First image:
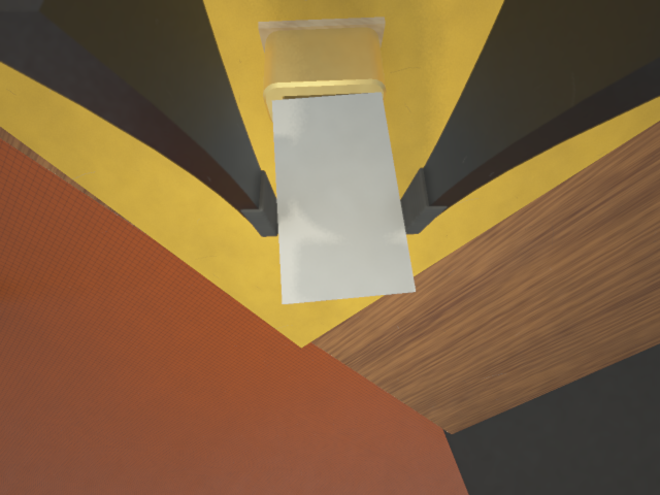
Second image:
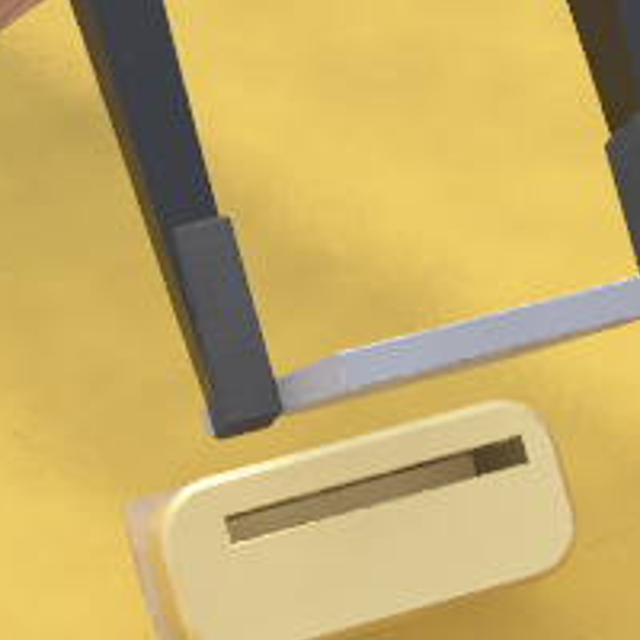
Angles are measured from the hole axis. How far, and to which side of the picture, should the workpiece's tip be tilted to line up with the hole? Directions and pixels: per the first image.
2.9° to the right
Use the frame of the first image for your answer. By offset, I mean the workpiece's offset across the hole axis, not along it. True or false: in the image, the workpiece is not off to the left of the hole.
False
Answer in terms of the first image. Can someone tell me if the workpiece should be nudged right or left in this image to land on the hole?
It should be nudged right.
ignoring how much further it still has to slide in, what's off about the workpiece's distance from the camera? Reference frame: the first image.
it's too close
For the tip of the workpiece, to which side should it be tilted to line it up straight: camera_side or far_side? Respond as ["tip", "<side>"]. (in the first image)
["tip", "far_side"]
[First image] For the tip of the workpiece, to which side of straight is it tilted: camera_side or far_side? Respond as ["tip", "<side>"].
["tip", "camera_side"]
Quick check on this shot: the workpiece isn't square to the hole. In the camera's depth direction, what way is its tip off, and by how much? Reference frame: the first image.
Toward the camera, 3.2°
